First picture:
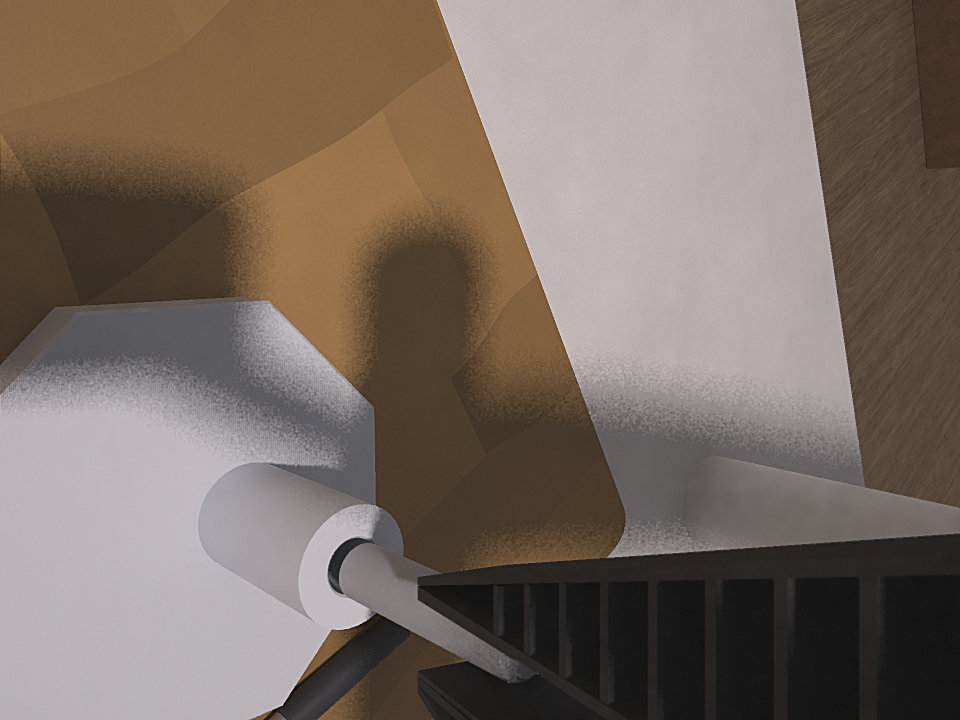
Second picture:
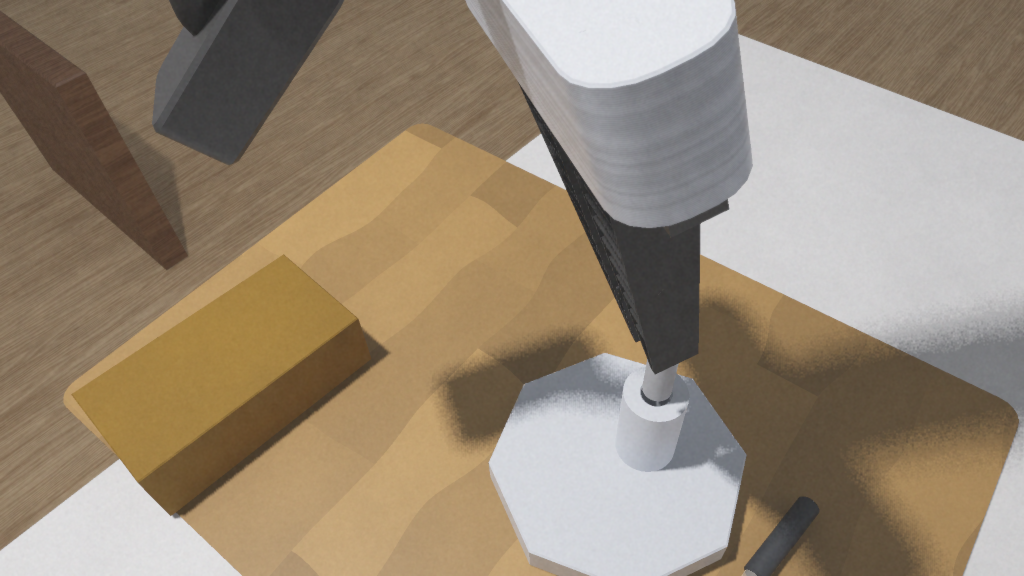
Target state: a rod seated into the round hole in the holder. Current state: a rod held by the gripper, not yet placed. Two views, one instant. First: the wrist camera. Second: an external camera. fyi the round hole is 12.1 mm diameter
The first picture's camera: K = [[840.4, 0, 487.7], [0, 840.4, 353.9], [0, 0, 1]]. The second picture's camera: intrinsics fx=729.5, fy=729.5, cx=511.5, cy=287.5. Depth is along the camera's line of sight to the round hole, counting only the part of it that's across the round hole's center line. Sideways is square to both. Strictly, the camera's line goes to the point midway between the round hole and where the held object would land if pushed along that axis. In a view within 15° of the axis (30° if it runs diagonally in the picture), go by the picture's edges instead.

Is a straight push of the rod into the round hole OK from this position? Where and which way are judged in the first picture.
Yes. It's lined up and straight, so push it straight in.
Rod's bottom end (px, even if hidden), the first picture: [358, 569]
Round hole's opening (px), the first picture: [353, 566]
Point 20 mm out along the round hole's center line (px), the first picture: [414, 596]
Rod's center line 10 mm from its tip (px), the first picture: [388, 583]
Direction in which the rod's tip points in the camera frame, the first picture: [-0.70, -0.10, 0.71]
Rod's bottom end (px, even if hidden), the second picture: [656, 390]
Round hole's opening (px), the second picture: [656, 392]
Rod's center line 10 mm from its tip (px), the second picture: [659, 377]
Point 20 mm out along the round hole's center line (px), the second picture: [662, 365]
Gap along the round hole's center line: 2 mm
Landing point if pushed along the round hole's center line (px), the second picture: [656, 392]
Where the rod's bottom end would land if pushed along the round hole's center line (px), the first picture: [353, 566]
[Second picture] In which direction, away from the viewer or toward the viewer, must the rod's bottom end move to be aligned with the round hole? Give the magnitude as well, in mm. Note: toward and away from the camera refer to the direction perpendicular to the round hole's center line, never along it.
0 mm
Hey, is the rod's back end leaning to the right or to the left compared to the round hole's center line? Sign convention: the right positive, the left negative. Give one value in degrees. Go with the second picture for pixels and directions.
0
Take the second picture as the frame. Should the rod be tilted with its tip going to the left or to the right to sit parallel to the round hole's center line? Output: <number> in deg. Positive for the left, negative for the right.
0
